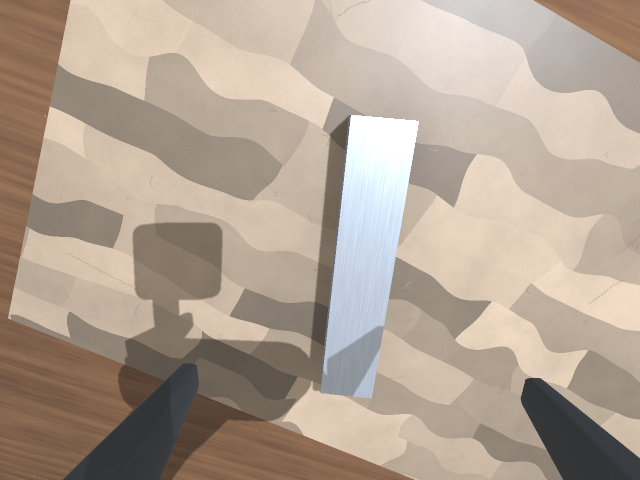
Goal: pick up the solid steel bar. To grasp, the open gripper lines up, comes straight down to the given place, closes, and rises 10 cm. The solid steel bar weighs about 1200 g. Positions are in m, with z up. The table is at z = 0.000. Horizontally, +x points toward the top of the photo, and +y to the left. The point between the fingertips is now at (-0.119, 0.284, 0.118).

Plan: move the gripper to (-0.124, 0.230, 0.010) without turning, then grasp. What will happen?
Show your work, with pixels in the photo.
Open fingertips: (347, 264) and (520, 269)
Their height above the table: 0.010 m
Way in: a finger hits the solid steel bar at (348, 268).
Answer: A finger hits the solid steel bar on the way in.

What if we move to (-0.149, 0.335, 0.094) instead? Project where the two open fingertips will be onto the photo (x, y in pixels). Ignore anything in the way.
(107, 389) and (354, 400)

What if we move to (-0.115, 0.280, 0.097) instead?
(226, 329) and (506, 340)

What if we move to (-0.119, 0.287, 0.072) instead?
(228, 305) and (463, 313)

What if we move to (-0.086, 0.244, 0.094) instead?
(321, 255) and (623, 264)

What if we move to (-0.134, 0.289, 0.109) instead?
(196, 392) and (486, 404)

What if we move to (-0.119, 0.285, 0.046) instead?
(245, 279) and (448, 286)

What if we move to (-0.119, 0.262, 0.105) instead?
(270, 352) and (566, 364)
